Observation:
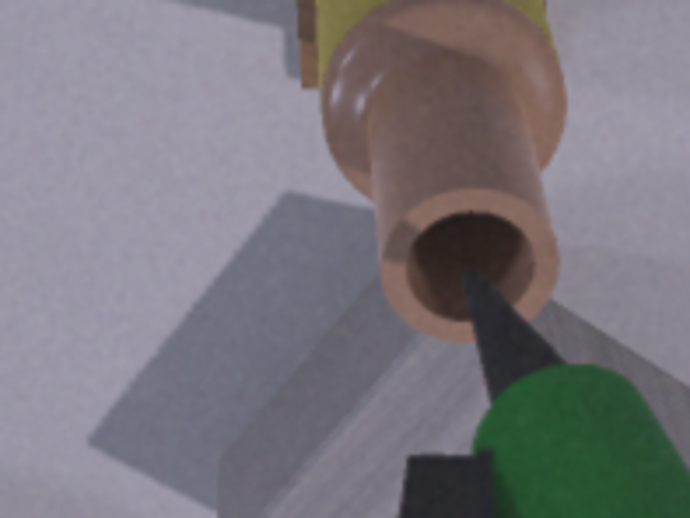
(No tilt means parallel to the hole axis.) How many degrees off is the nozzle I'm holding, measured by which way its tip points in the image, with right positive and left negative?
-9.8°
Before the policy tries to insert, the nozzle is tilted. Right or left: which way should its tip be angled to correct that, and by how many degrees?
Right, 9.8 degrees
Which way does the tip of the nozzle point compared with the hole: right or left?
Left
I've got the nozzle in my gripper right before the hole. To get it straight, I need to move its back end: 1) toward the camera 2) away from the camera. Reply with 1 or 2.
2
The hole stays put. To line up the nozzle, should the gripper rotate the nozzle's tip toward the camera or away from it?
Rotate the tip 2.0° toward the camera.
